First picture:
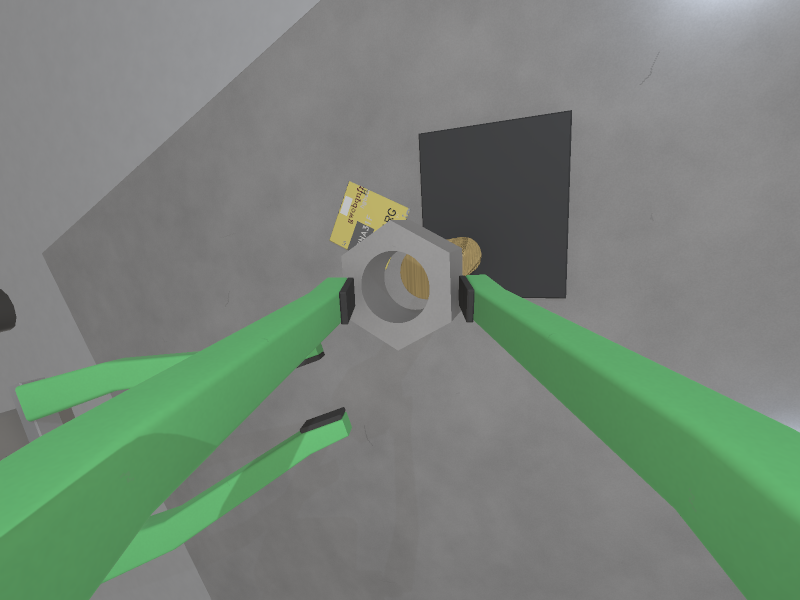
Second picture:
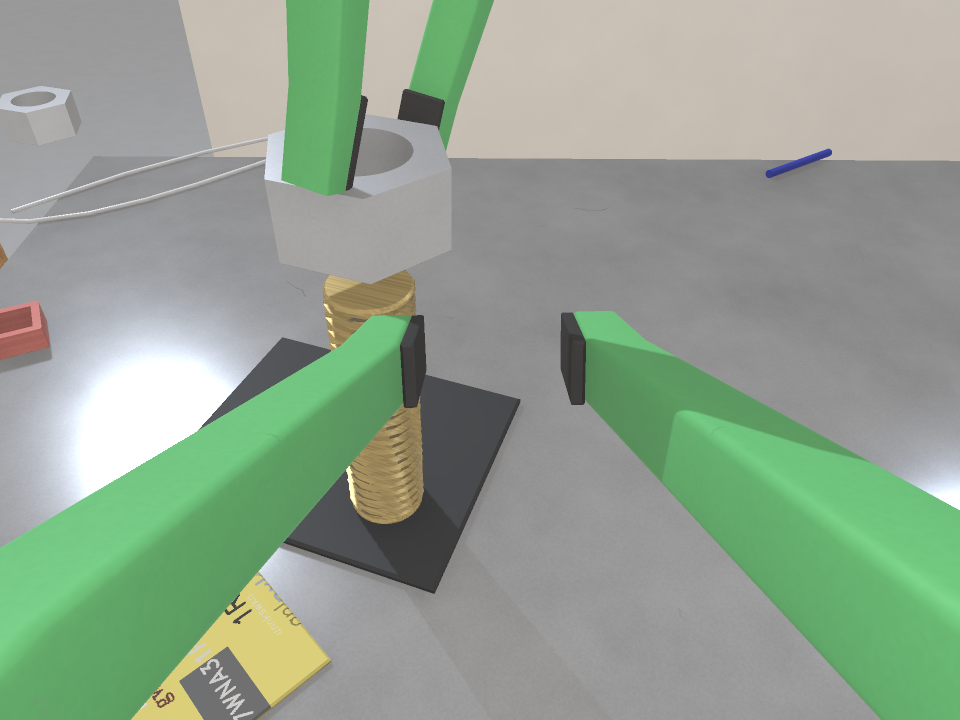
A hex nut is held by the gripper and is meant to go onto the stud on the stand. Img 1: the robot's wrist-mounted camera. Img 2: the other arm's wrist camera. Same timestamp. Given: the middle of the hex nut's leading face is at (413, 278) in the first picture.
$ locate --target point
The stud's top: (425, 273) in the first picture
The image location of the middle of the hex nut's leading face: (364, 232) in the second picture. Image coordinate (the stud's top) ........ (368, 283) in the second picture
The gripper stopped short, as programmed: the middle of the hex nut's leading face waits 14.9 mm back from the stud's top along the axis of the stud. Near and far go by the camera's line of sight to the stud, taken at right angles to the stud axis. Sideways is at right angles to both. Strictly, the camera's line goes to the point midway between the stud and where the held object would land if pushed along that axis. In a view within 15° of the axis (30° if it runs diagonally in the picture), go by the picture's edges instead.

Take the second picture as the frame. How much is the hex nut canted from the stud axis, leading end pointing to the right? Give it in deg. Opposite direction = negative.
0.1
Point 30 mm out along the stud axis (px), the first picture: (400, 284)
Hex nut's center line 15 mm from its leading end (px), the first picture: (399, 285)
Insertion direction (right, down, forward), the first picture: [0.35, -0.20, 0.91]
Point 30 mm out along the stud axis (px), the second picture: (358, 173)
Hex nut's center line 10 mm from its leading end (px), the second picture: (360, 193)
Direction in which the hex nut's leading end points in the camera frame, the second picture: [-0.03, 0.76, 0.65]
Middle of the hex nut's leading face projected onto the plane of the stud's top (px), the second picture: (368, 284)
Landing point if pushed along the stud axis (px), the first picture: (424, 273)
